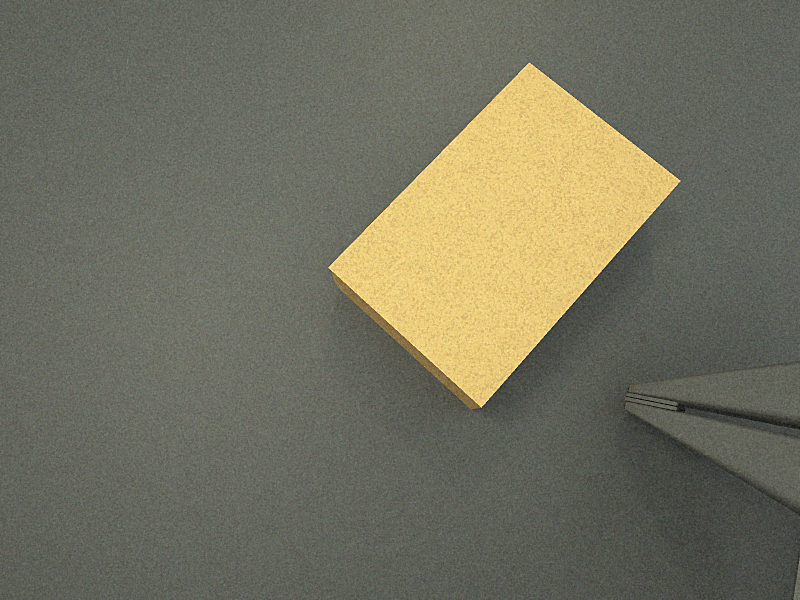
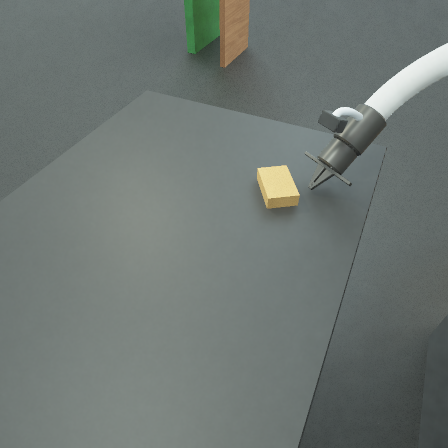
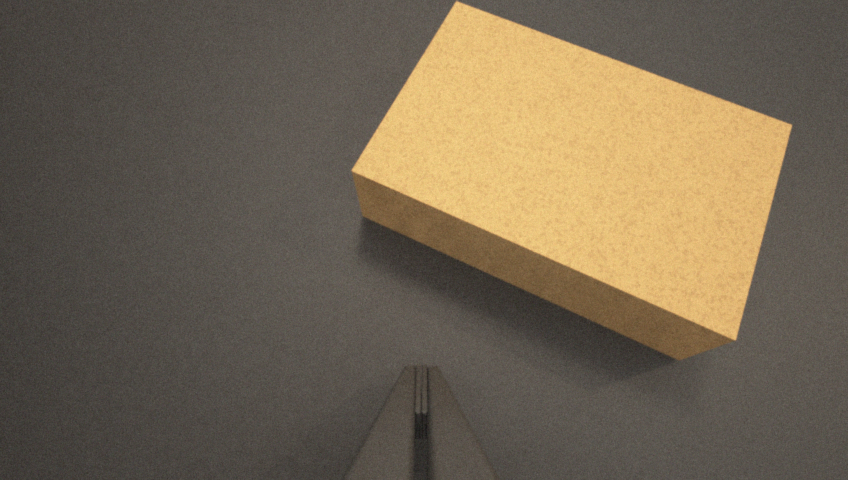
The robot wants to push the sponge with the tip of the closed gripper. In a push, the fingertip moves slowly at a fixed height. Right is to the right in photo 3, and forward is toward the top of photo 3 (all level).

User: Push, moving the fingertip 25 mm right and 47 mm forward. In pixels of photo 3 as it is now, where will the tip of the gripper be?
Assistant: (514, 203)

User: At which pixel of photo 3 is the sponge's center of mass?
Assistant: (563, 173)

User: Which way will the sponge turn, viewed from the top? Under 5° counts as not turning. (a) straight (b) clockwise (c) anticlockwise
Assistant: b
